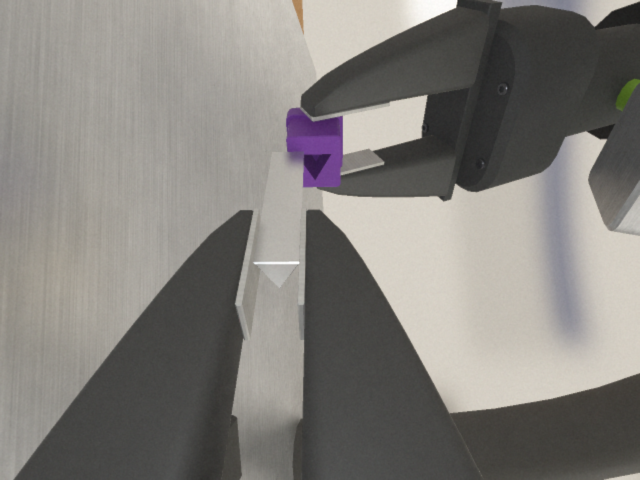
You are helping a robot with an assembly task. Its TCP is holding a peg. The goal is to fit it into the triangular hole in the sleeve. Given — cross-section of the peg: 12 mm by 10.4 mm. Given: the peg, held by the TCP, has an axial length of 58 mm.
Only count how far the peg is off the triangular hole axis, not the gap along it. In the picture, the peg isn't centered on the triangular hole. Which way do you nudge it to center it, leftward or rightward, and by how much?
Rightward, 10.0 mm
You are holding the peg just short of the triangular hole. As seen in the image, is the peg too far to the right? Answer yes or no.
No
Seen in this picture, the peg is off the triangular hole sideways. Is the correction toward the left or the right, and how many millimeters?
Toward the right, 10.0 mm
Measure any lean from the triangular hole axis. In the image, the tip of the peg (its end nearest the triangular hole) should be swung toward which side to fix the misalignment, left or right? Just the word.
right
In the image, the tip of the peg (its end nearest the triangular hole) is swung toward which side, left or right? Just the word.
left
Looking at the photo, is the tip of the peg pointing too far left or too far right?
It's pointing too far left.
